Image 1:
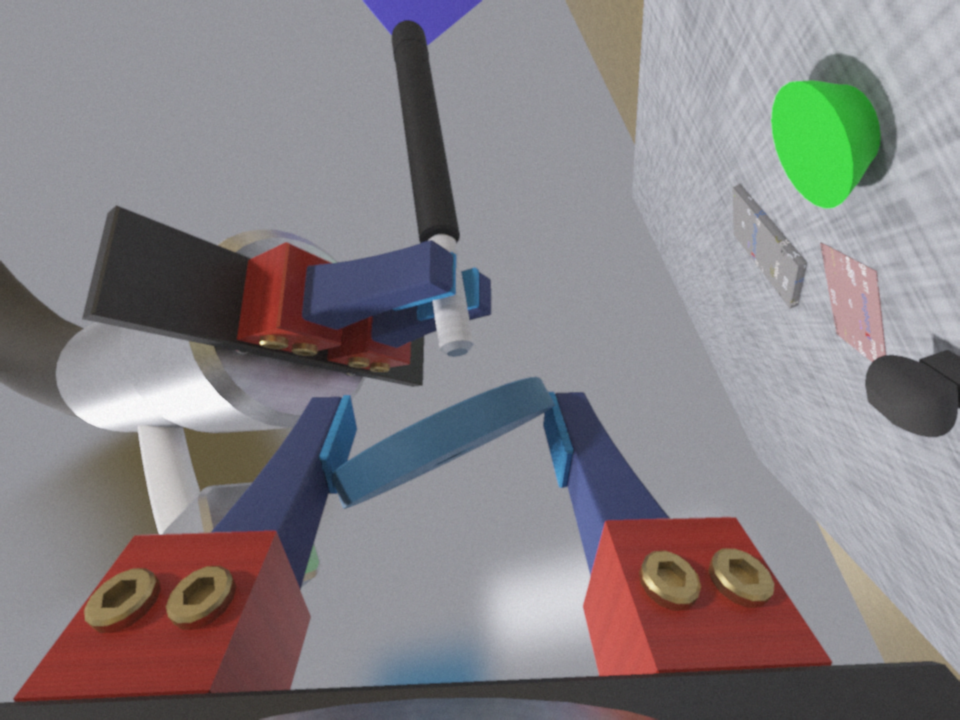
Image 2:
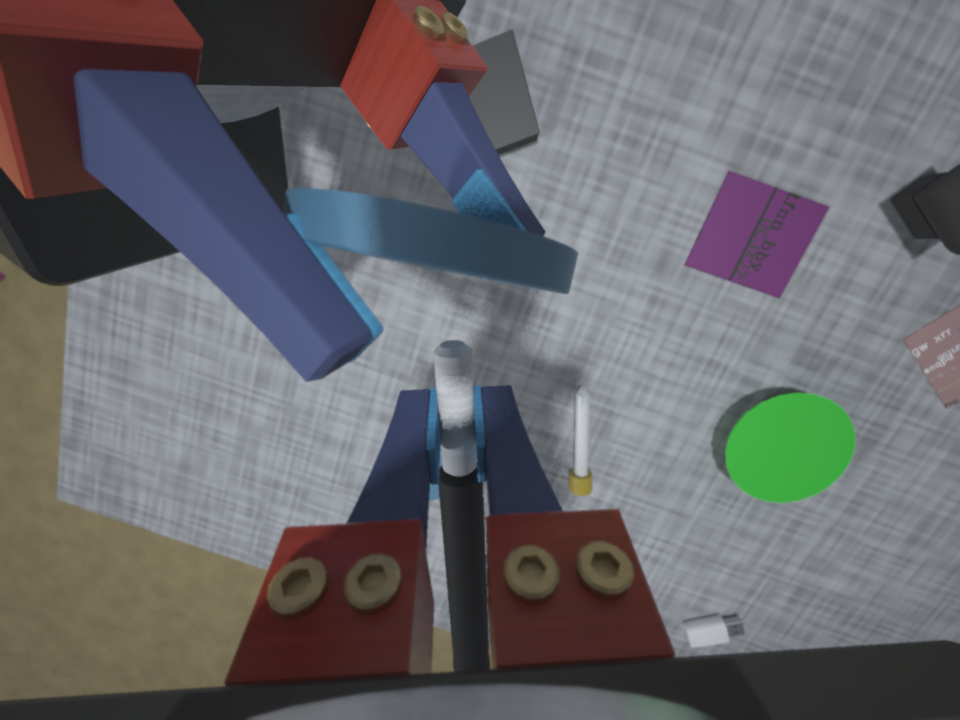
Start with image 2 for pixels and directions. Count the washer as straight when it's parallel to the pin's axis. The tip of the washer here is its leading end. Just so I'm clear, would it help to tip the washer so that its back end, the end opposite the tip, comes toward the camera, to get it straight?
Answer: Yes
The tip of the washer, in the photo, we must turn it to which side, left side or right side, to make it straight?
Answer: right
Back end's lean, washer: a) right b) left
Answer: a
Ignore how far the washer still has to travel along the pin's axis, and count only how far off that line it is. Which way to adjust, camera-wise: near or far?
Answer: Far.
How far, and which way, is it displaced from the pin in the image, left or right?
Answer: 2.6 mm left
